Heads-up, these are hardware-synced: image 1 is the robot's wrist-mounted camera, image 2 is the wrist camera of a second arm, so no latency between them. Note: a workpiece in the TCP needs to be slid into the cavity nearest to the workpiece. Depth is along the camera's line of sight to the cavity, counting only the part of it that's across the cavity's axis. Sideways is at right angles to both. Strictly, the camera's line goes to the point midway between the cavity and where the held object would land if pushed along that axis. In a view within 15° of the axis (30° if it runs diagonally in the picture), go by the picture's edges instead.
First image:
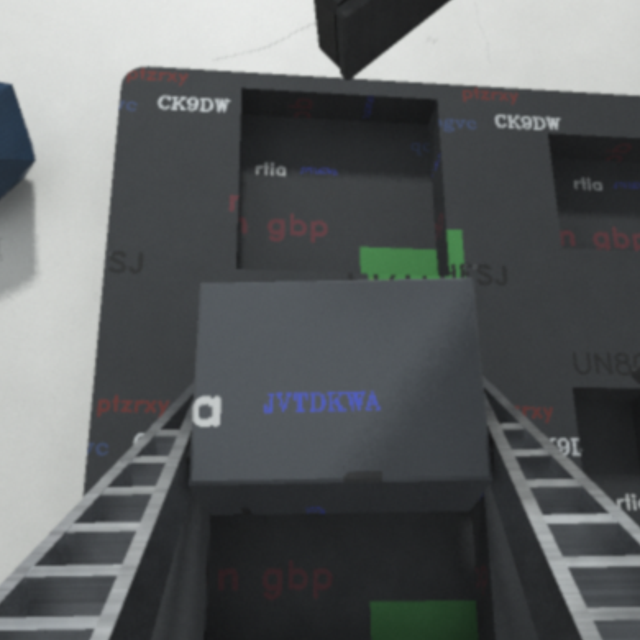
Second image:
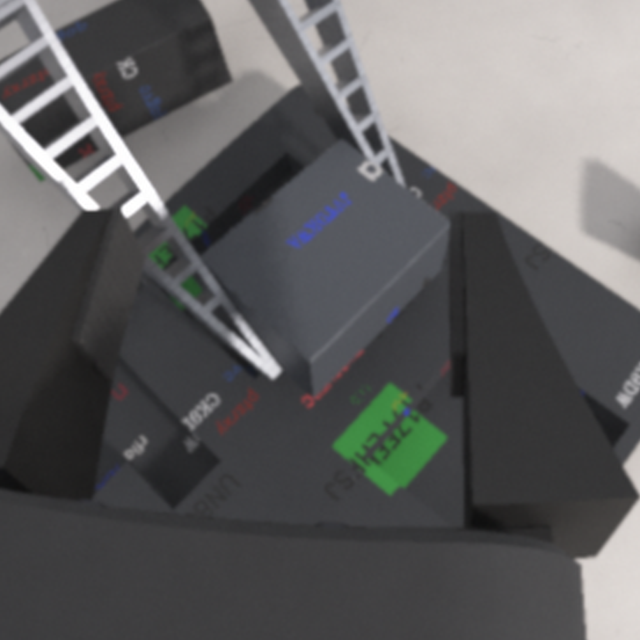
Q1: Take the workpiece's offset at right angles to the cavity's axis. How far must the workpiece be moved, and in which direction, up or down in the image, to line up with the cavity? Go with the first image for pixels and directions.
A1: 23.7 mm down

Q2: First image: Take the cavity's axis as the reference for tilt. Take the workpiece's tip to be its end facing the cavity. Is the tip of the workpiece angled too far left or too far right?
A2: Too far right

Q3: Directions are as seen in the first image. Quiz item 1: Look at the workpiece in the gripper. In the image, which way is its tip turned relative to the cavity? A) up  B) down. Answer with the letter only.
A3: B

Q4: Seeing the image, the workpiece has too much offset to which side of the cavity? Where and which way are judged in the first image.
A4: The left
